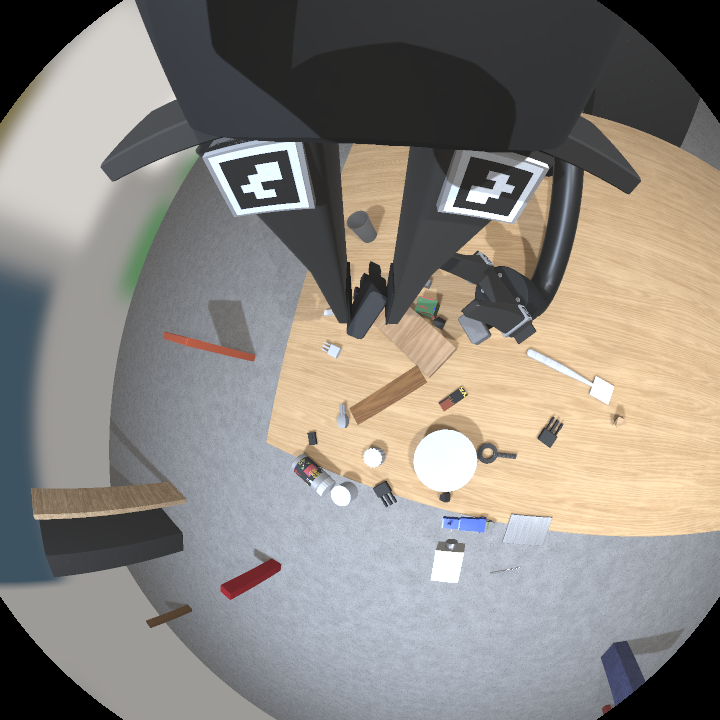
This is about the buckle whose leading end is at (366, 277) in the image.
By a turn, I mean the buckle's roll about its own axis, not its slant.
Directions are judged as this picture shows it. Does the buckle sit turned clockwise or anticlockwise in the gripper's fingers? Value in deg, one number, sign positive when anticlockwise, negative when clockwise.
-27
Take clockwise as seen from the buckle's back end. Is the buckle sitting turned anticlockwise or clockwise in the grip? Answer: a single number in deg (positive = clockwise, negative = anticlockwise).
27
